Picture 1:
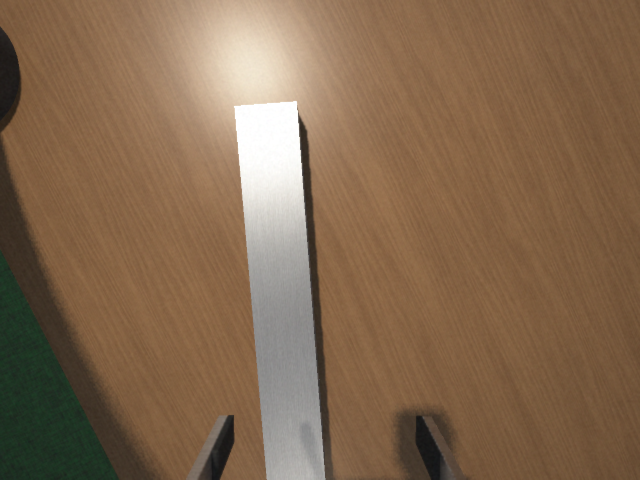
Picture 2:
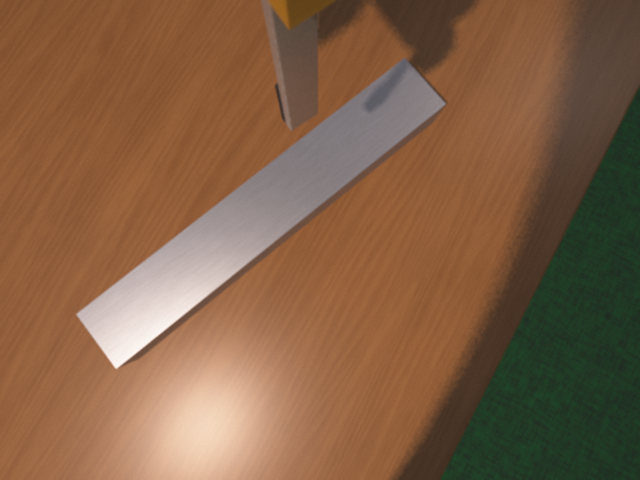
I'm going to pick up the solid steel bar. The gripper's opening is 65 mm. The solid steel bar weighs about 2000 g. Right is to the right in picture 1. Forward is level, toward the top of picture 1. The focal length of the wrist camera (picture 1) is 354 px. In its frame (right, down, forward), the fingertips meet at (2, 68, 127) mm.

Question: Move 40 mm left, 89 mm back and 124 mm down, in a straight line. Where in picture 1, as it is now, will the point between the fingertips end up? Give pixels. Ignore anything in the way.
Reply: (267, 447)

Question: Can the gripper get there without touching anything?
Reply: No

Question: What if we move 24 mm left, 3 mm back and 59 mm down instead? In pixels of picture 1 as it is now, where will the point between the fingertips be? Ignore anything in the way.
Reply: (277, 368)

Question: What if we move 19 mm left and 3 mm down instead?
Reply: (272, 423)
